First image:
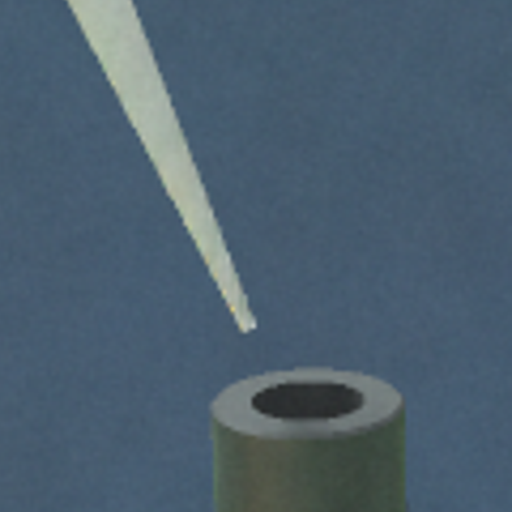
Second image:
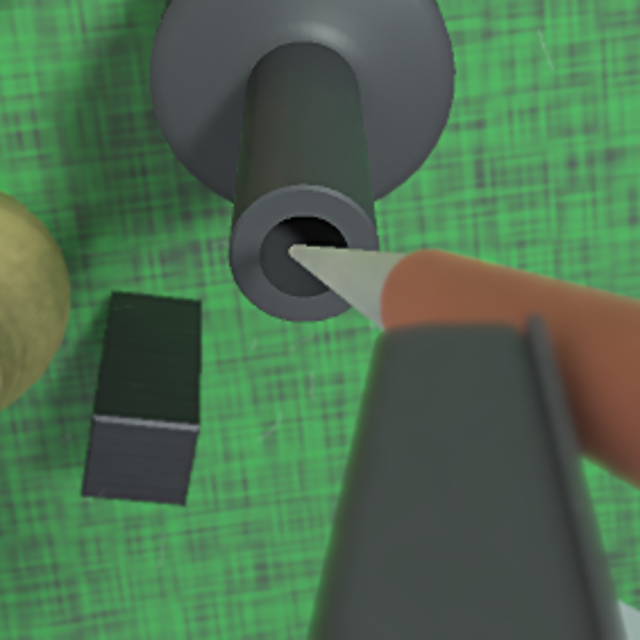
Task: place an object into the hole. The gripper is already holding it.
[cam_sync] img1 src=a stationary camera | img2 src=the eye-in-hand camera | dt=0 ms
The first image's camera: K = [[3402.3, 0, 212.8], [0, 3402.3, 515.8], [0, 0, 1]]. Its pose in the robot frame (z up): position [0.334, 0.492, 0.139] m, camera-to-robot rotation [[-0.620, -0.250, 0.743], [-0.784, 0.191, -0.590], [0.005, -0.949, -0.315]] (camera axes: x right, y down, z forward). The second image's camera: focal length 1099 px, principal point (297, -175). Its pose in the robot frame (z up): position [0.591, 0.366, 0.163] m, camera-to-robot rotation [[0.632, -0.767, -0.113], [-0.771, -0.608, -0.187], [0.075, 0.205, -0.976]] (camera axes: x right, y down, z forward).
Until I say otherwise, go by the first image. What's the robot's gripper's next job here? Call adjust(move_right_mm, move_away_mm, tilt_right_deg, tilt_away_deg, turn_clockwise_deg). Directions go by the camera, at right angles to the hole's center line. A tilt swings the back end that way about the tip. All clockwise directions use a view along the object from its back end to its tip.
adjust(4.7, 0.0, 23, -19, 0)
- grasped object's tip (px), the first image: (249, 329)
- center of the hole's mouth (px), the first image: (308, 400)
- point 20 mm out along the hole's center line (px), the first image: (302, 169)
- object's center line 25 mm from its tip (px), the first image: (124, 53)
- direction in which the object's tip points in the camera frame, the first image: [0.41, 0.91, 0.04]
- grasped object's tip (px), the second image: (295, 251)
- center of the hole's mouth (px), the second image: (304, 256)
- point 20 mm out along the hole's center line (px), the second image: (305, 385)
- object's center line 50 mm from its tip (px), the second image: (486, 328)
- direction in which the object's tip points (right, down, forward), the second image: [-0.22, 0.28, 0.94]
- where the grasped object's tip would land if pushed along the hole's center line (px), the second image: (295, 217)
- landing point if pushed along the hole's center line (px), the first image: (251, 402)
